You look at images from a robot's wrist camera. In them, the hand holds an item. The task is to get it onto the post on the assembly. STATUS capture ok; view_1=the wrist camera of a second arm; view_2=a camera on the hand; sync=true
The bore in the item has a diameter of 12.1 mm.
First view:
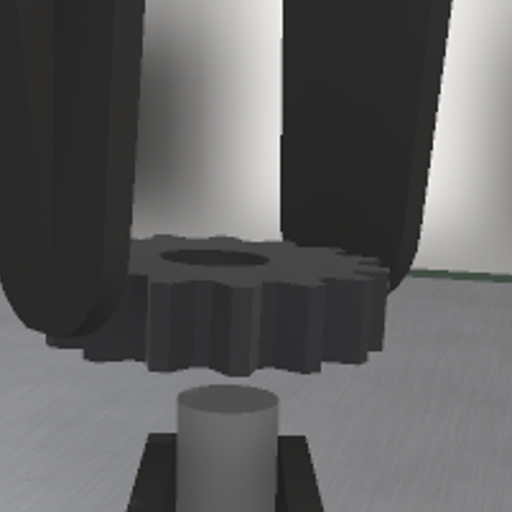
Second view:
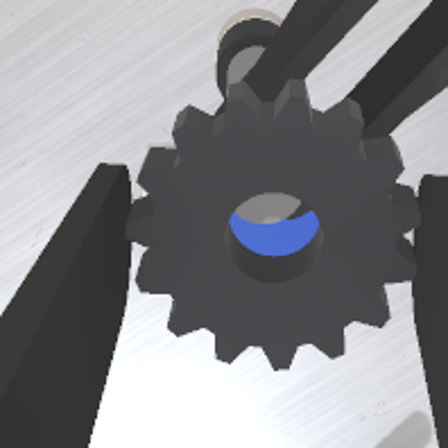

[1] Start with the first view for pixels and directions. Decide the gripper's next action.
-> Swing the item's rear end 2 degrees towards the camera, pivoting on its leading end. Shift the item 0.2 cm right. Then push it straight on.
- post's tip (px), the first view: (228, 398)
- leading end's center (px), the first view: (211, 336)
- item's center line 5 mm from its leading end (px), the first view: (213, 290)
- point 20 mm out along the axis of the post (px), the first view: (231, 215)
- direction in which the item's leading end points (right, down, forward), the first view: [-0.04, 0.96, 0.26]
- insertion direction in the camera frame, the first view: [-0.02, 0.96, 0.29]
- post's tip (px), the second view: (264, 186)
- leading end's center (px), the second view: (274, 213)
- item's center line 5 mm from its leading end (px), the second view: (274, 228)
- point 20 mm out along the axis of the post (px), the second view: (267, 240)
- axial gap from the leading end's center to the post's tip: 0.7 cm
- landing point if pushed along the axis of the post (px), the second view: (273, 196)
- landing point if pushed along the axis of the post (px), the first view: (210, 397)

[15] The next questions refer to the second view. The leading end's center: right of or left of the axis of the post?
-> right

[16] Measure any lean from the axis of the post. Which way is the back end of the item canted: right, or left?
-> It's canted left.

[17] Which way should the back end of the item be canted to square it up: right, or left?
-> It should be canted right.
